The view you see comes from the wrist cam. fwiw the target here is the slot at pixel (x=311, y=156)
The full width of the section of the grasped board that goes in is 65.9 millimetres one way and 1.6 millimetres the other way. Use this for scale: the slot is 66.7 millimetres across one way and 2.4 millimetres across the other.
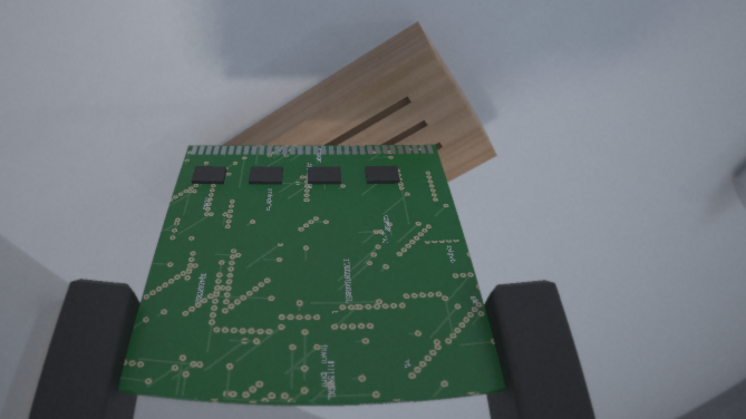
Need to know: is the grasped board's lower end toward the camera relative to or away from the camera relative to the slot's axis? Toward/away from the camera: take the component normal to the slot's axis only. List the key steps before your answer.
Leading end at [311, 147], slot at [311, 156]
Gap along the axis ≈ 10.0 mm
Pushed straight in, it lands at [311, 125]
Its miss has a component of 30.6 px toward the camera
Scale that way ≈ 2.8 px/mm
Offset = 30.6 / 2.8 = 10.9 mm
Answer: toward
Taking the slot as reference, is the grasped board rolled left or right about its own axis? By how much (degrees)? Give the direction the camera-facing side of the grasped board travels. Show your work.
Across its leading end, its midline runs from [193, 147] to [430, 146]
Matched to the slot, that would run from [223, 198] to [416, 86]
So it's rolled about 36° right
Answer: right, 36°
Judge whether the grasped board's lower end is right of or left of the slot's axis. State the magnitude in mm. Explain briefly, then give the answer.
Leading end at [311, 147], slot at [311, 156]
Gap along the axis ≈ 10.0 mm
Pushed straight in, it lands at [311, 125]
Its miss has a component of 0.5 px right
Scale that way ≈ 3.5 px/mm
Offset = 0.5 / 3.5 = 0.1 mm
Answer: right, 0.1 mm
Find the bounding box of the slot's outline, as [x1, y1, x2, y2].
[226, 96, 410, 205]
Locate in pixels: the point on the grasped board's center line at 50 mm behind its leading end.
[311, 309]
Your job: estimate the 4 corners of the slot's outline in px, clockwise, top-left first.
[226, 201], [406, 96], [410, 103], [231, 205]
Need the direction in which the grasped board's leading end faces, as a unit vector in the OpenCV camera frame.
[-0.01, -0.57, 0.82]
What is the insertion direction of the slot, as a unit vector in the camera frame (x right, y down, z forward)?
[-0.01, -0.57, 0.82]
